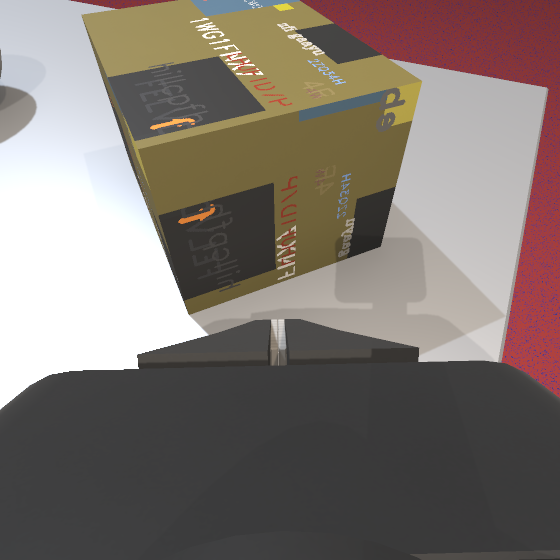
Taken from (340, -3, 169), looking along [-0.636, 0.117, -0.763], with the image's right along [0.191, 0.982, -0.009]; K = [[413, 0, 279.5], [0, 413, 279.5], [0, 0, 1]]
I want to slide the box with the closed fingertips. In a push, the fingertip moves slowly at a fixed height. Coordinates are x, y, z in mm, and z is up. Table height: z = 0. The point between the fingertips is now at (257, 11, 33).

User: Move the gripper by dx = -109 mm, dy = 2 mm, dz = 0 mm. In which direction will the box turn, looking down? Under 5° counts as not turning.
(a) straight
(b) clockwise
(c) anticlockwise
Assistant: a

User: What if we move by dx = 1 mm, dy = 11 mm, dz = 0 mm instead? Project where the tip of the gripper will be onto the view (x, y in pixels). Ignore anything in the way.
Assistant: (307, 338)

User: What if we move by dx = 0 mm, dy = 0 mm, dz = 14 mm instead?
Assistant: (277, 321)

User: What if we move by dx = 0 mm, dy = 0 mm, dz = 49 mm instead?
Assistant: (276, 252)
